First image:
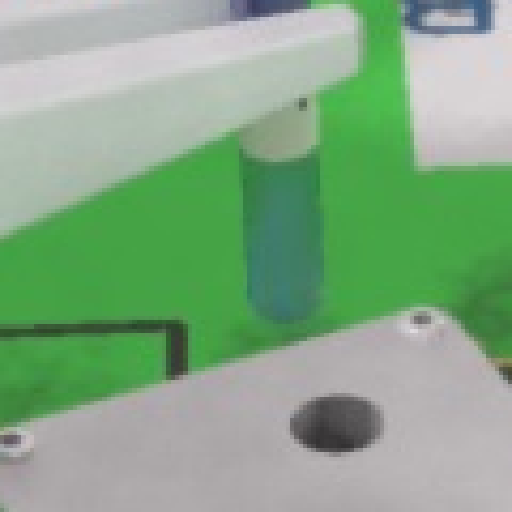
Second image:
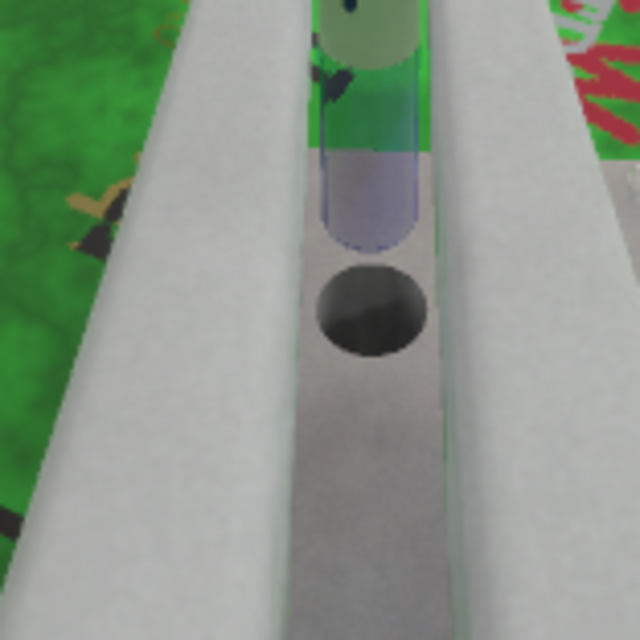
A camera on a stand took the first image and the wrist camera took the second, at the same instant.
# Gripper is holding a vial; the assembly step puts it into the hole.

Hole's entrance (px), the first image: (337, 423)
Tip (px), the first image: (287, 304)
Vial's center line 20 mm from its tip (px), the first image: (280, 178)
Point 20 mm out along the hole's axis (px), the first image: (332, 304)
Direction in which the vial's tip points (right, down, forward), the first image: [0.06, 0.86, 0.50]
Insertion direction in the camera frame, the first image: [0.06, 0.86, 0.50]
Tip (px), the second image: (369, 218)
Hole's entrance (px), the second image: (371, 309)
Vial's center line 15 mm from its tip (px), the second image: (369, 114)
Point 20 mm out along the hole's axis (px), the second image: (371, 186)
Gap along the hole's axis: 22.1 mm
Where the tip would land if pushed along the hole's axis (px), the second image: (369, 356)
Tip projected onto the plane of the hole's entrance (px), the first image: (294, 437)
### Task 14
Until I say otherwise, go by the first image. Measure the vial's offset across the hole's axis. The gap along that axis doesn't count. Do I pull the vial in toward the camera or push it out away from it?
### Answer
Push it out away from the camera, 2.5 mm.
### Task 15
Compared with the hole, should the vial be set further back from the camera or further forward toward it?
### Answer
Further back
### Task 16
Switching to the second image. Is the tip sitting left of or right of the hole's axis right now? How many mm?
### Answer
0.3 mm left
